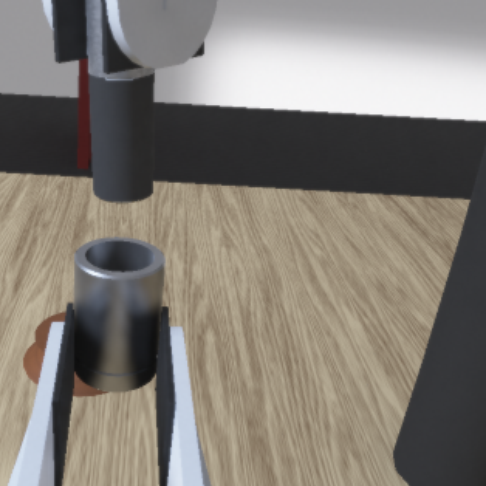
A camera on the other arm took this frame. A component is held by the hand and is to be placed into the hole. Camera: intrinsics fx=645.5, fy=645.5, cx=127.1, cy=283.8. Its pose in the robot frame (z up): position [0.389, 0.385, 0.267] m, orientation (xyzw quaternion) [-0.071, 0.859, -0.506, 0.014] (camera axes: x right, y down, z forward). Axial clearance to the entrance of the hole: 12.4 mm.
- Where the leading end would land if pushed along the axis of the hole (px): (120, 256)
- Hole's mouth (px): (120, 255)

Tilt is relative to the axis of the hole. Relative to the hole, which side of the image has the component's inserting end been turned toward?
Right

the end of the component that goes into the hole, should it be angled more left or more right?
left
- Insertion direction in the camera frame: [-0.04, 0.87, 0.49]

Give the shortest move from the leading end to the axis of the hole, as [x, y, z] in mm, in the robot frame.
[0.2, -0.3, 0.0]
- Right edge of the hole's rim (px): (154, 257)

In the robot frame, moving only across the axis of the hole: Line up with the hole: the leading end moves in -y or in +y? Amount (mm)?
-y, 0.3 mm
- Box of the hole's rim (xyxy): [85, 240, 154, 272]

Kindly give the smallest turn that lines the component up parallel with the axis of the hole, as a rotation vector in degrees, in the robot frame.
[1, -3, 0]
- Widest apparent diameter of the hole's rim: 69 px
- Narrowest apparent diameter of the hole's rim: 31 px
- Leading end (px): (123, 193)

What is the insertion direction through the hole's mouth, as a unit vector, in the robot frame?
[0.00, 0.00, -1.00]
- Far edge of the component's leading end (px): (123, 182)
